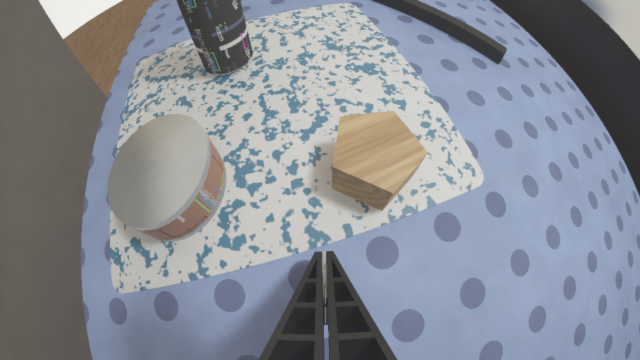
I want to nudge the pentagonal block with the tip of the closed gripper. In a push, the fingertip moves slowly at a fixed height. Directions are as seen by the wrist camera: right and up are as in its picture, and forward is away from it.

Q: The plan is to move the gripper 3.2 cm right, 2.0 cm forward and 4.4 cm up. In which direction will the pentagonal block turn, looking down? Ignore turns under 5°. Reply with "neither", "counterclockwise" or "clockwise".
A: counterclockwise

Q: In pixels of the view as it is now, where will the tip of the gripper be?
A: (375, 183)

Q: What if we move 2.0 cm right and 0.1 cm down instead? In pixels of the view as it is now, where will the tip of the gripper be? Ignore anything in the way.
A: (360, 265)

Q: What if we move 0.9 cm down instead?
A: (324, 279)

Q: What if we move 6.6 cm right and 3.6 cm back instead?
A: (467, 279)

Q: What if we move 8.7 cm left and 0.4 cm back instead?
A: (177, 257)
